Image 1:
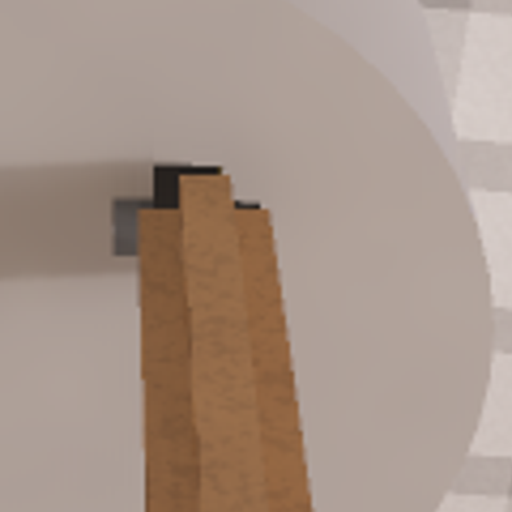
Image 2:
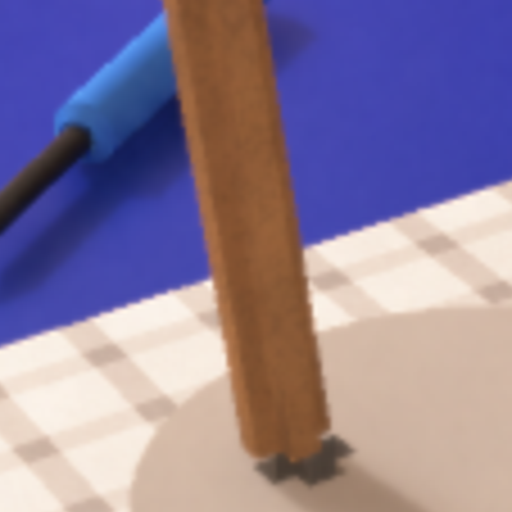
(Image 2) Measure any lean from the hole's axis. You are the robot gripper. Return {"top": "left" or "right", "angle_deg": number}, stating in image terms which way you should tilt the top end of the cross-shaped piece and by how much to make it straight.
{"top": "right", "angle_deg": 2.1}
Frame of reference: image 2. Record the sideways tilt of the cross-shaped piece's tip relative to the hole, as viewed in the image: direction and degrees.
Right, 2.1°
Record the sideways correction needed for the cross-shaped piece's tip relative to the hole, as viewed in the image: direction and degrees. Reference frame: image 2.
Left, 2.1°
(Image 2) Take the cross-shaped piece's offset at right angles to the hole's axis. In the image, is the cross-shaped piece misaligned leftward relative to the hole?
Yes
